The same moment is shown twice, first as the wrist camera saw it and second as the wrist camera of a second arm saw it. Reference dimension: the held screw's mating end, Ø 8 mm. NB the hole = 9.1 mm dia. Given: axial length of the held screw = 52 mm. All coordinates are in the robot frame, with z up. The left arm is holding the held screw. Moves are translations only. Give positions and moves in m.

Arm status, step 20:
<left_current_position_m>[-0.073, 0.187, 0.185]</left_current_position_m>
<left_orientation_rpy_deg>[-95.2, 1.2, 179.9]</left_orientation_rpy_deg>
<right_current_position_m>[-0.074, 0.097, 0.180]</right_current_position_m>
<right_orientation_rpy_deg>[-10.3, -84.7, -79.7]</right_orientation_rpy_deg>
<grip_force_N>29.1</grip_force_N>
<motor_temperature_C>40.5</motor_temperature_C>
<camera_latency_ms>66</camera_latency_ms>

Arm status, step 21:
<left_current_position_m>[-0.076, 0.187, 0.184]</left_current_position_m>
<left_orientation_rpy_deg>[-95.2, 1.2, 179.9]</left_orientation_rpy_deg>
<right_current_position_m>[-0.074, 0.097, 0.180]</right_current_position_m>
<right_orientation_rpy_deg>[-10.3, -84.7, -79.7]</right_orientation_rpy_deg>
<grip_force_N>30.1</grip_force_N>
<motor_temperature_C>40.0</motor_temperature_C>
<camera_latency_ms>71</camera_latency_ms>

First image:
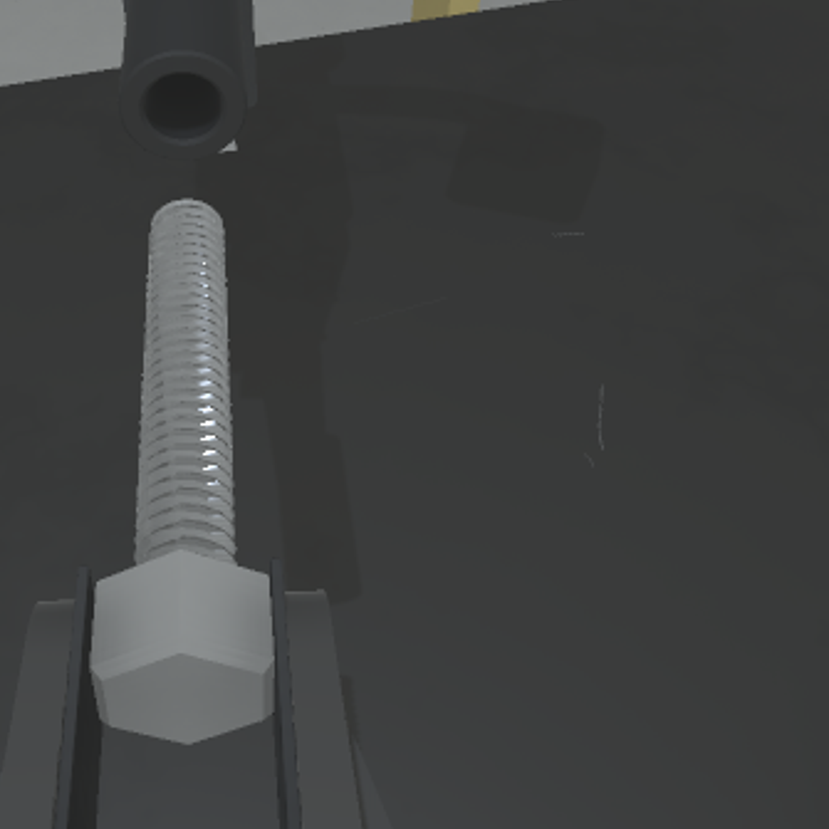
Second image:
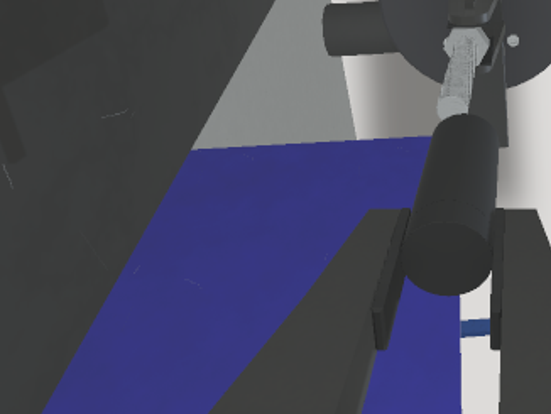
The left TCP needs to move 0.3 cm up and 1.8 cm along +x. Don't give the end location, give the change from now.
[0.018, 0.000, 0.003]
